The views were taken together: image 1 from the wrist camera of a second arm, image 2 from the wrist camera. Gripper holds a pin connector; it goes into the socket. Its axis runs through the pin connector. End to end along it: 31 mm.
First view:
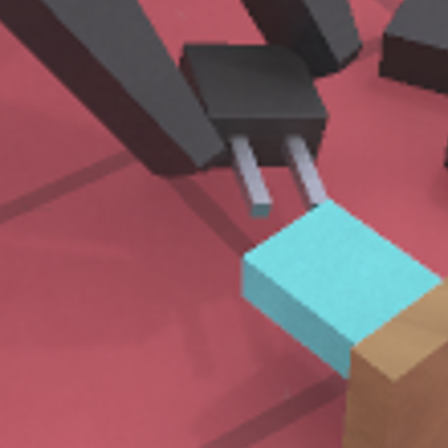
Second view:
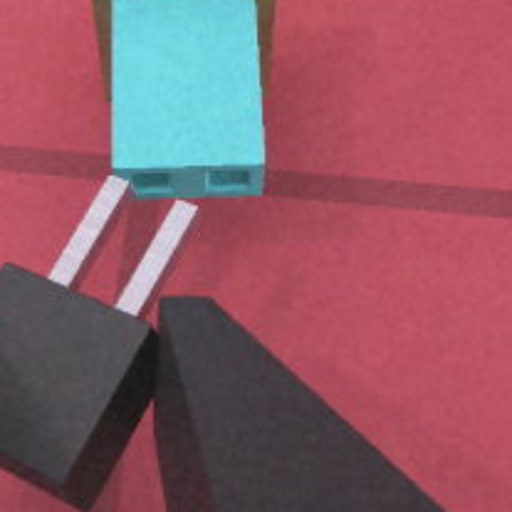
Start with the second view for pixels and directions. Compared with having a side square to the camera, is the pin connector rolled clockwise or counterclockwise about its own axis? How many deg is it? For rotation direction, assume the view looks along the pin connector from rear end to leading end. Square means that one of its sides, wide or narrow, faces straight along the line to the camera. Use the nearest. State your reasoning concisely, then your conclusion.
Across its leading end, its midline runs from (112, 180) to (200, 212)
Square to the camera, that would run from (111, 170) to (200, 222)
So it's rolled about 26° counterclockwise
Final answer: 26° counterclockwise
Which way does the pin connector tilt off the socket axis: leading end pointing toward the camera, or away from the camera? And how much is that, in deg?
2° toward
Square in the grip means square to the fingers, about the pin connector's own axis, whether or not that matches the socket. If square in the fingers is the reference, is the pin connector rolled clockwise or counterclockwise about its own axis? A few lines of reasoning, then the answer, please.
Across its leading end, its midline runs from (112, 180) to (200, 212)
Square in the fingers, that would run from (110, 172) to (201, 220)
So it's rolled about 20° counterclockwise
Final answer: counterclockwise
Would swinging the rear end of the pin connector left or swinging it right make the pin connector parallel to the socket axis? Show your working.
Leading end at (155, 196)
30 mm back along its center line: (6, 452)
If it were straight, that would be at (160, 491)
The difference has a component of 155.6 px left
At about 10.72 px/mm, that's 155.6 / 10.72 = 14.5 mm
Its rear end leans asin(14.5 / 30) = 29° that way, so its leading end points right
Final answer: right
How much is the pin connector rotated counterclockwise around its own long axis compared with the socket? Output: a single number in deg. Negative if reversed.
12
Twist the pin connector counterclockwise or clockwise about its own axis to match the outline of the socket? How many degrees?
12° clockwise
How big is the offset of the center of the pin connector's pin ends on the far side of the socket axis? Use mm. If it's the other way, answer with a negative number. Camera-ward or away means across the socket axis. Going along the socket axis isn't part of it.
-2.4
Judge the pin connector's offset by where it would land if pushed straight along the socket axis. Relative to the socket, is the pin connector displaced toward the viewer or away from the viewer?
Toward the viewer
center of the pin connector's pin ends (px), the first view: (290, 210)
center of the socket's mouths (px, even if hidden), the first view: (285, 247)
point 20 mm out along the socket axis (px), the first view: (183, 170)
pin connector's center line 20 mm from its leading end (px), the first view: (252, 115)
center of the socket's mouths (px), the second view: (188, 182)
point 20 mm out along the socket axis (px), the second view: (194, 365)
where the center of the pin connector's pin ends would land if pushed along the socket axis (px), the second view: (155, 172)
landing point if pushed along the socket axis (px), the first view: (305, 221)
